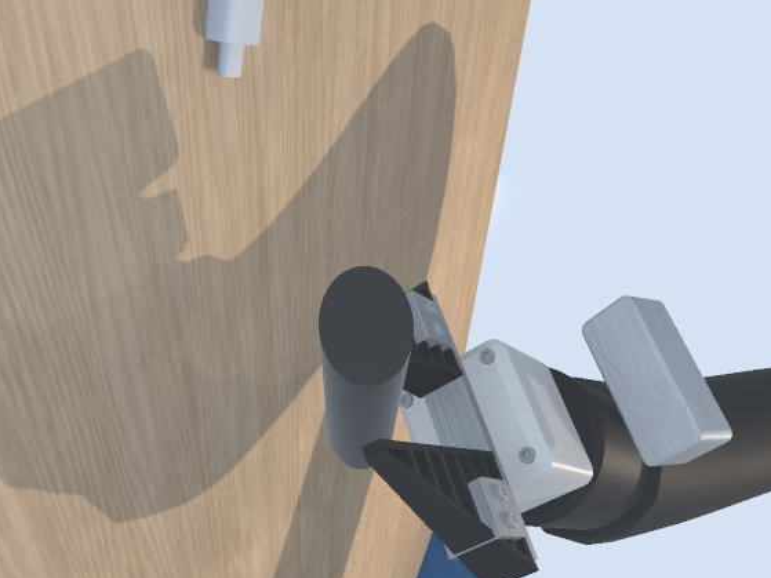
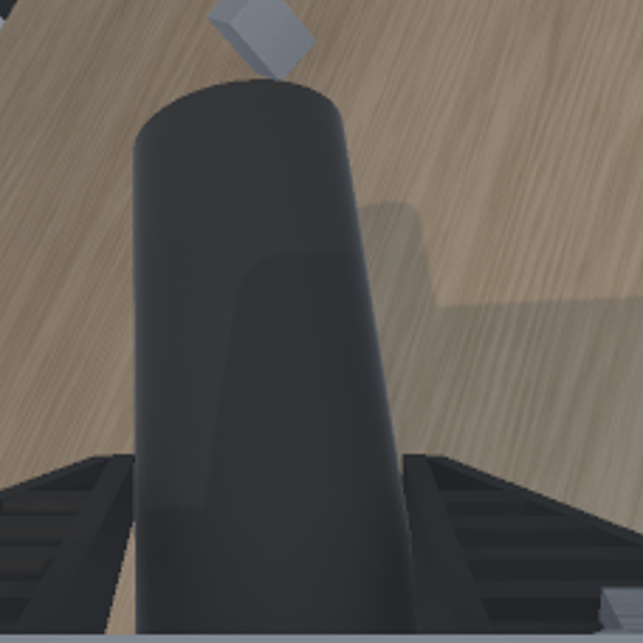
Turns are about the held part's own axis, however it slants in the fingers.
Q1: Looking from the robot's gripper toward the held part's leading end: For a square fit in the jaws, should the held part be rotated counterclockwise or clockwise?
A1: clockwise

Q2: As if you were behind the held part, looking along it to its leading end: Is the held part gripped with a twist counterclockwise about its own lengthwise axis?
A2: yes

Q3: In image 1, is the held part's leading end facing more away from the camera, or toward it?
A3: toward

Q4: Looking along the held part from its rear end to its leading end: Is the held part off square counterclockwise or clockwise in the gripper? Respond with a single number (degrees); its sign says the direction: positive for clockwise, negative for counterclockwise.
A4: -13
